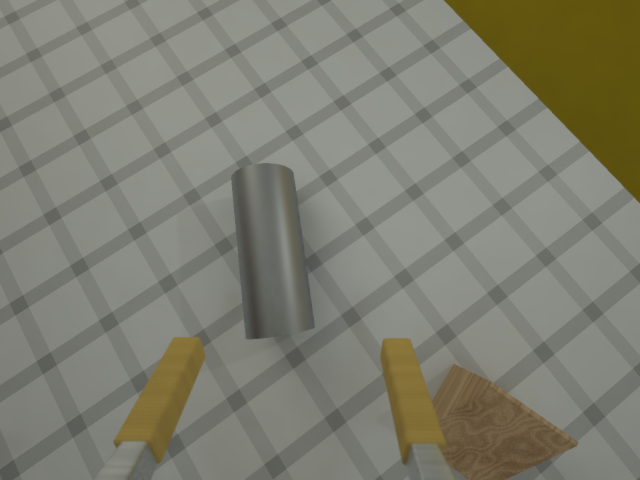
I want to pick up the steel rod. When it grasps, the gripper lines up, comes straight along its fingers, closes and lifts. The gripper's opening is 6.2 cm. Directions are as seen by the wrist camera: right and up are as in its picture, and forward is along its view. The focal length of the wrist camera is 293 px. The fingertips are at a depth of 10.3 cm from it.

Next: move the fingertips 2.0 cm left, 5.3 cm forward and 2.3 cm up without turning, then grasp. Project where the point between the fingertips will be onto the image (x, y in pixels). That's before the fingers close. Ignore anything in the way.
(263, 267)

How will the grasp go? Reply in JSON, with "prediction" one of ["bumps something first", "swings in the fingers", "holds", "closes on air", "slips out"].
{"prediction": "slips out"}
